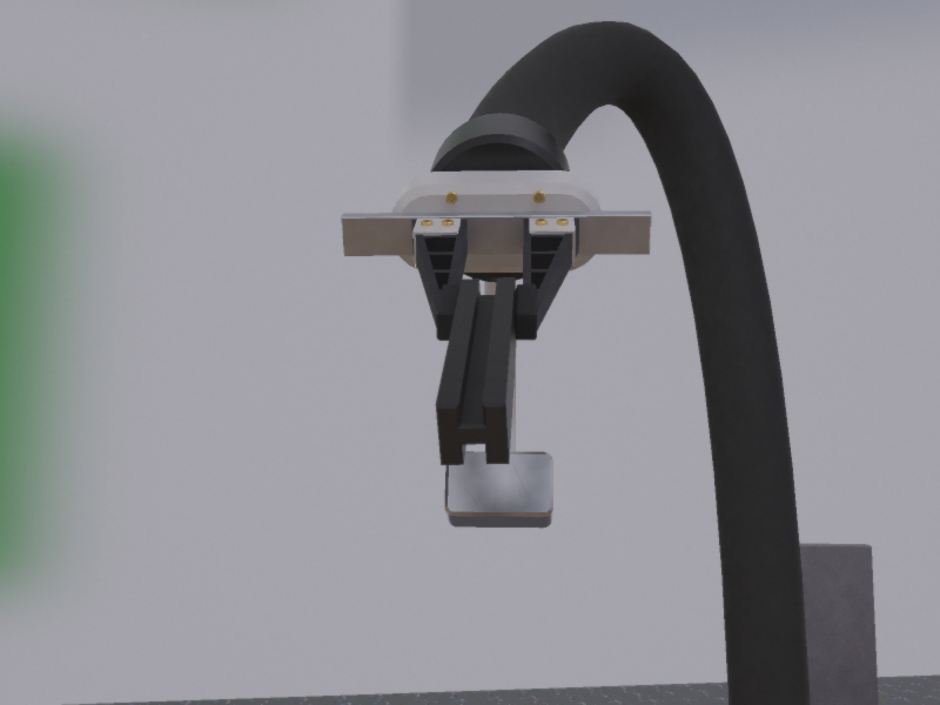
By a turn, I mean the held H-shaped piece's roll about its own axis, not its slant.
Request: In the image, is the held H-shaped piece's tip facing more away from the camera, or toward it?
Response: toward
